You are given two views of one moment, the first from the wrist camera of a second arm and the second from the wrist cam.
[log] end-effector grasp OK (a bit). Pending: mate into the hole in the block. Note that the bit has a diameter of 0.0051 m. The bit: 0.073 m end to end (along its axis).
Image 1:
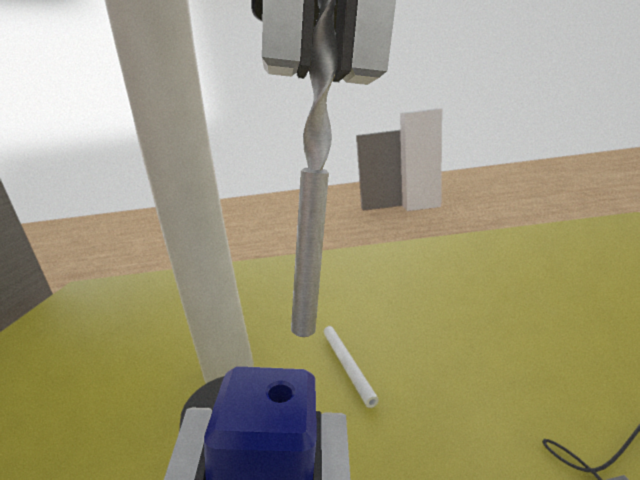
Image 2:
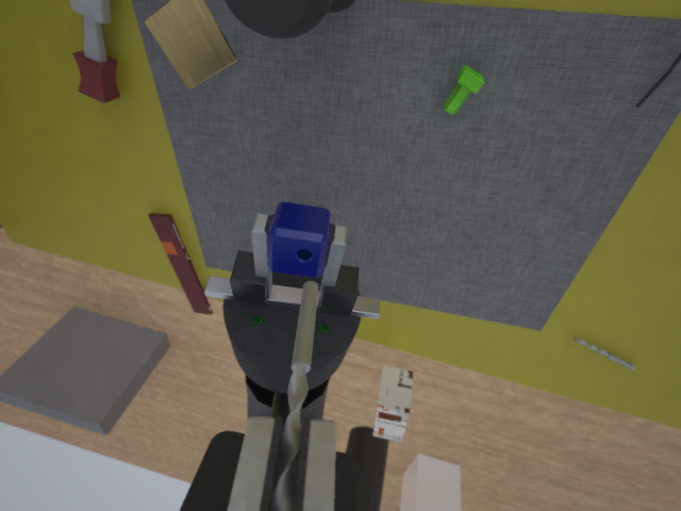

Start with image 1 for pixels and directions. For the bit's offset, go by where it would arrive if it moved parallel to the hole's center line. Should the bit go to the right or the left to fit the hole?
It should go to the left.
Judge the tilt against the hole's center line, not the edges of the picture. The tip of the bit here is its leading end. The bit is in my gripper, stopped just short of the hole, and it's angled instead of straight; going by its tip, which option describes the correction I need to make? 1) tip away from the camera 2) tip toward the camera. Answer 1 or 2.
1
